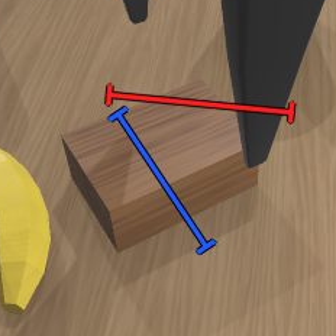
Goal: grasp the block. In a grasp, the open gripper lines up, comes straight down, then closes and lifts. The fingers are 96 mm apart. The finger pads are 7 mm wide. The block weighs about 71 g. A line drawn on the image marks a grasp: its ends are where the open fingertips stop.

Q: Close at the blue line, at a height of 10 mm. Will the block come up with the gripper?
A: Yes.
